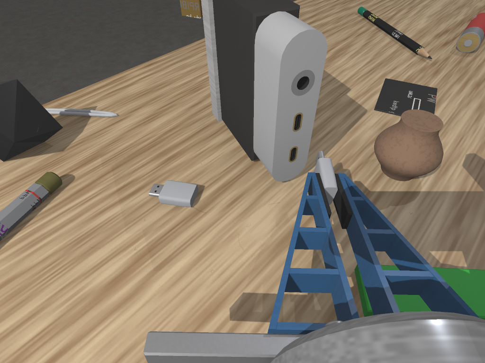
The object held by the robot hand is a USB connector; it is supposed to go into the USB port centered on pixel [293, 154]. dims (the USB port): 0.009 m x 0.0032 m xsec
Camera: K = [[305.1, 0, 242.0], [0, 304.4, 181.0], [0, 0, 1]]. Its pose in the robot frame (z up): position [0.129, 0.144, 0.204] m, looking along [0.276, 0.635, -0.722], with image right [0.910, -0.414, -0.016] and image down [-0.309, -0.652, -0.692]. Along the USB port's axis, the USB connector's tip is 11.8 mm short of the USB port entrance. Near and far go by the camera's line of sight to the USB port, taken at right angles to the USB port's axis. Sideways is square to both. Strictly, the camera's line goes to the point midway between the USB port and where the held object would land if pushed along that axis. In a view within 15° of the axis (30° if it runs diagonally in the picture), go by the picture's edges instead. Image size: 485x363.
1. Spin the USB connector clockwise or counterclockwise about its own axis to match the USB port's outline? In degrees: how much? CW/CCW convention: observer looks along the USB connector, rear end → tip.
Counterclockwise, 2.3°

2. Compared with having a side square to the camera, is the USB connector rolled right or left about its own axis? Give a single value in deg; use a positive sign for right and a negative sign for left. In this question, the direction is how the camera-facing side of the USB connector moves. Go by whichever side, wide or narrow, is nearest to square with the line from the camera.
21.2

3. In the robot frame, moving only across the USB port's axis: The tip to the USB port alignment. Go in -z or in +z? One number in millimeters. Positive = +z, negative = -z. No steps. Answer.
-5.3

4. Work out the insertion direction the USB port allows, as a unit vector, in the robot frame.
[0.00, 1.00, 0.00]

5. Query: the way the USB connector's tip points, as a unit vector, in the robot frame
[0.42, 0.90, 0.07]

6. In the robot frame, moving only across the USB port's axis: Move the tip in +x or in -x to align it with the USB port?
-x

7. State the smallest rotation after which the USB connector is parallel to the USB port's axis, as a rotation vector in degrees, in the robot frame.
[-4, 0, 25]

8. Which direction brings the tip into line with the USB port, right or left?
Left

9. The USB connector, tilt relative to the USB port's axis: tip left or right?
Right

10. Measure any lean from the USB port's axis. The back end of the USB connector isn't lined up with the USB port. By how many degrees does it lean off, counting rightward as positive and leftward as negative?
-22.5°
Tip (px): (319, 156)
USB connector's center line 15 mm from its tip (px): (324, 179)
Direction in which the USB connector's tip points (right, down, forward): [0.01, -0.77, 0.64]
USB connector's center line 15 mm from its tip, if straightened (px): (338, 176)
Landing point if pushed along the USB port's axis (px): (306, 142)
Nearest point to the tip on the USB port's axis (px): (305, 168)
